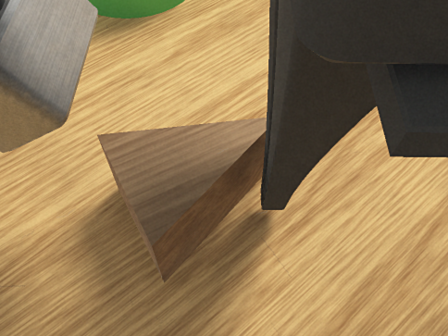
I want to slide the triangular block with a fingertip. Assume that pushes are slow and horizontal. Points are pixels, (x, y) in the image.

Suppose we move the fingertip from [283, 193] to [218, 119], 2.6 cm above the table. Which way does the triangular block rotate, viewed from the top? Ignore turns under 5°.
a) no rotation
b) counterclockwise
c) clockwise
b
